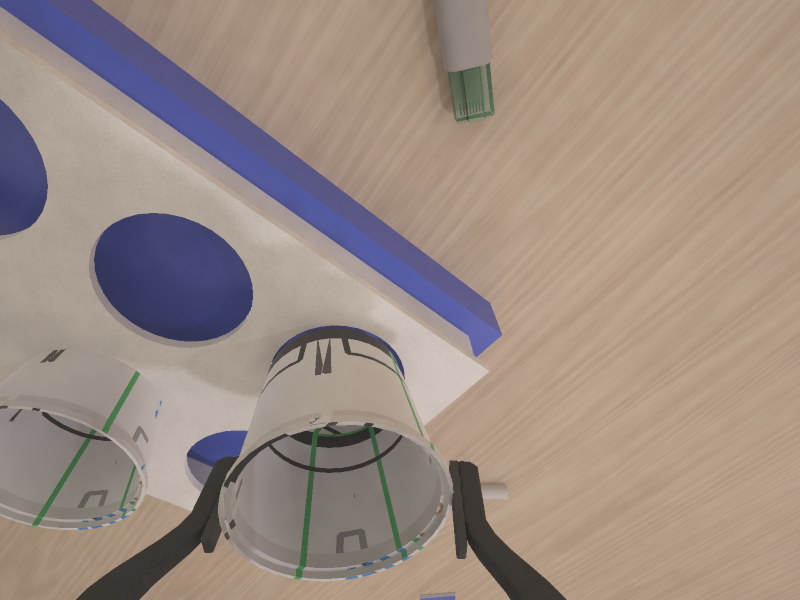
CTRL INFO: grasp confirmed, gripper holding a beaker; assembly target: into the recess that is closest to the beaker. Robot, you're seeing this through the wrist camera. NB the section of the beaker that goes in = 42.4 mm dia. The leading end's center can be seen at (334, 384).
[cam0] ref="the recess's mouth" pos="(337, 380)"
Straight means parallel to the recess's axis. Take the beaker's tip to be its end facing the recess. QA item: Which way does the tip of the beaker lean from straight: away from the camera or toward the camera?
The tip leans 4.9° away from the camera.

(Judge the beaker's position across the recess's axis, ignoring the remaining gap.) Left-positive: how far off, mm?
0.8 mm

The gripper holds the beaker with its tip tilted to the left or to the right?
The tip is tilted to the left.

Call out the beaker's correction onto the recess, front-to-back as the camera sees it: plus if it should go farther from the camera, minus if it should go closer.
+3.9 mm

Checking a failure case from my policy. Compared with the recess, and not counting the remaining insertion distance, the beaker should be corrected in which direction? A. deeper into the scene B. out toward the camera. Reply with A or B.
A

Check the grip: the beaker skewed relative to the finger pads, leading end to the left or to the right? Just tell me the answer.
left

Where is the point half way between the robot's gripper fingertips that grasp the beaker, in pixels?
(347, 463)

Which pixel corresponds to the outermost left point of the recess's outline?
(269, 375)

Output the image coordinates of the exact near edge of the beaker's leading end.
(338, 328)

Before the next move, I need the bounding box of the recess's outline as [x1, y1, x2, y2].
[269, 325, 404, 426]

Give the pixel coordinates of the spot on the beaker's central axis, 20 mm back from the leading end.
(336, 428)

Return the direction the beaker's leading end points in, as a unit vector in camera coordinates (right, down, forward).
[-0.13, -0.48, 0.87]

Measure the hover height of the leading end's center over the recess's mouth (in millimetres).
6.5 mm

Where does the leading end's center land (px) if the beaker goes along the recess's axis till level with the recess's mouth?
(335, 371)

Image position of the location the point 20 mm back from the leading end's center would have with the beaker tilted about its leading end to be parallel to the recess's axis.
(330, 432)
